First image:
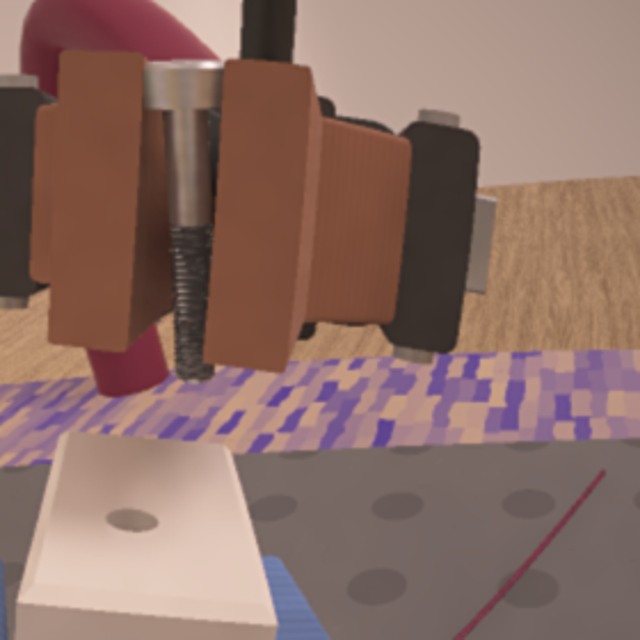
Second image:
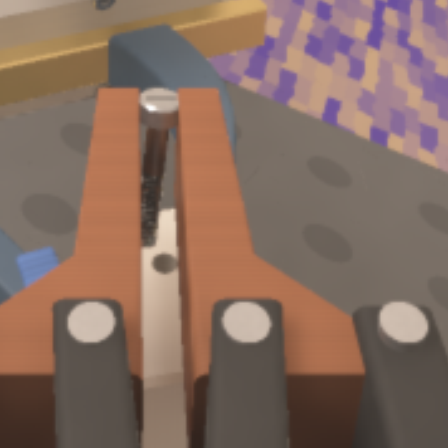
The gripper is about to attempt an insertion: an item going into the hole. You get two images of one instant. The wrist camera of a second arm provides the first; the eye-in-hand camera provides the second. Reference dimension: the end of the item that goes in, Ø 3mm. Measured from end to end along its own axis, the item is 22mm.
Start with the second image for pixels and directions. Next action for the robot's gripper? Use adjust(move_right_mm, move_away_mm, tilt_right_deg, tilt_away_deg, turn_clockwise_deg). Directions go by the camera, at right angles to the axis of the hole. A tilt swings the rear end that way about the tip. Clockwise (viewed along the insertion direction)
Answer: adjust(2.7, 5.1, -5, -10, 0)
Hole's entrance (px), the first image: (132, 520)
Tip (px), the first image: (194, 375)
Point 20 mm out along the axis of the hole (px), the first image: (155, 231)
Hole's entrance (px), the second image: (164, 263)
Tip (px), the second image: (145, 241)
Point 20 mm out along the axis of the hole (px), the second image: (166, 156)
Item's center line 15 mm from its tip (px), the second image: (156, 144)
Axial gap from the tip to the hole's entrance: 9.6 mm
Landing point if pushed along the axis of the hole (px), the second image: (145, 292)
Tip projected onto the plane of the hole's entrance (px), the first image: (180, 499)
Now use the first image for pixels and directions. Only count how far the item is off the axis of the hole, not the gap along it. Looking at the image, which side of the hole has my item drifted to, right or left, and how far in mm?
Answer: Right, 3.4 mm
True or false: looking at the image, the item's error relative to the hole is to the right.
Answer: True
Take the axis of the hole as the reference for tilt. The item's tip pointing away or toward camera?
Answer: away
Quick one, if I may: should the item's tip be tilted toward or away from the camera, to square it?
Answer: Toward
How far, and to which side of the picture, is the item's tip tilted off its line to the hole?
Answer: 6° to the right
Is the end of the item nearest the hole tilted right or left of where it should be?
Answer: right
